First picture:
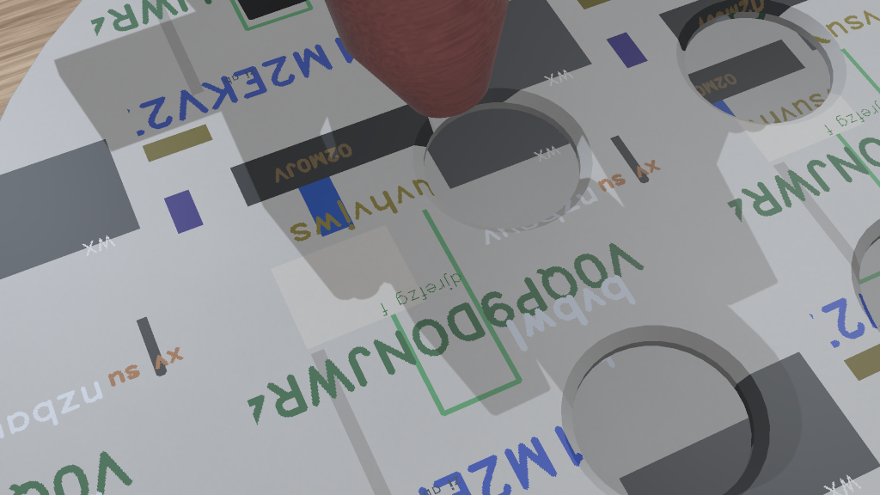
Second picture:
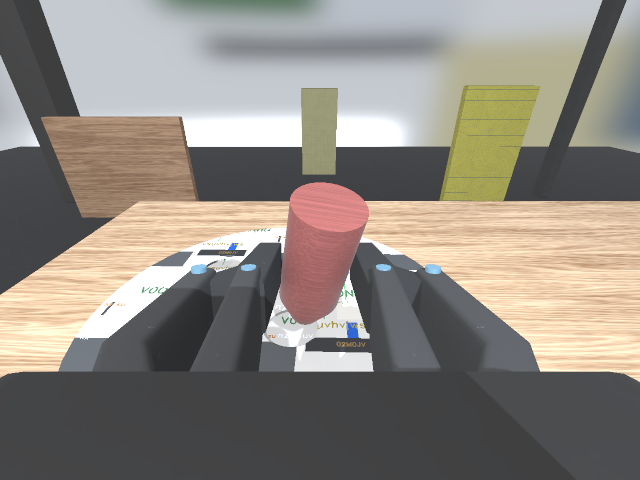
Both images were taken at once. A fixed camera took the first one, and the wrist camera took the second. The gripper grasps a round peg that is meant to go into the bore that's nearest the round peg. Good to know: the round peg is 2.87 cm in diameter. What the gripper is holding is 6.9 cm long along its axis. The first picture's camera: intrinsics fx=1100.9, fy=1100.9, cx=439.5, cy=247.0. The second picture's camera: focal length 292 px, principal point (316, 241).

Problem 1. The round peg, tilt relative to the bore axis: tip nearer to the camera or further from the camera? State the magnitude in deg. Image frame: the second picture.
further, 16°
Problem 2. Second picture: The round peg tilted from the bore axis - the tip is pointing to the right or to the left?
left
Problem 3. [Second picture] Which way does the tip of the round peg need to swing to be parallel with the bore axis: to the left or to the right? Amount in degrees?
right, 8°
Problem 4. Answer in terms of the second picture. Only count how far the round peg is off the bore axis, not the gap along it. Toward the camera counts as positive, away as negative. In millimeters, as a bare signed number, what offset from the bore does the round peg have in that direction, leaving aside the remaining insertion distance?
7.9
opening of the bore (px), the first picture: (502, 157)
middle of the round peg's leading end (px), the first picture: (448, 89)
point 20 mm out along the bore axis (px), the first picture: (509, 85)
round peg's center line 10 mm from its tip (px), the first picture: (434, 44)
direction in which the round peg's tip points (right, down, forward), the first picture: [0.25, 0.64, 0.72]
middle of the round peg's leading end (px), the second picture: (304, 312)
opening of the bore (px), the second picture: (292, 324)
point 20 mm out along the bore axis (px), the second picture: (290, 296)
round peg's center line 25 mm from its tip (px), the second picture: (311, 282)
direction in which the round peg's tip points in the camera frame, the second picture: [-0.16, 0.72, 0.68]
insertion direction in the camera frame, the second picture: [0.00, 0.88, 0.48]
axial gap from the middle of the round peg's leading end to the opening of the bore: 15.3 mm
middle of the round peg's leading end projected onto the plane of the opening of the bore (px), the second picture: (305, 333)
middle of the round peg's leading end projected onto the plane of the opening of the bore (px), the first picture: (447, 143)
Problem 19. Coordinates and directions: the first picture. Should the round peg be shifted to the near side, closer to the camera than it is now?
Yes
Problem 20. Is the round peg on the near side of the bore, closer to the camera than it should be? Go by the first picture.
No
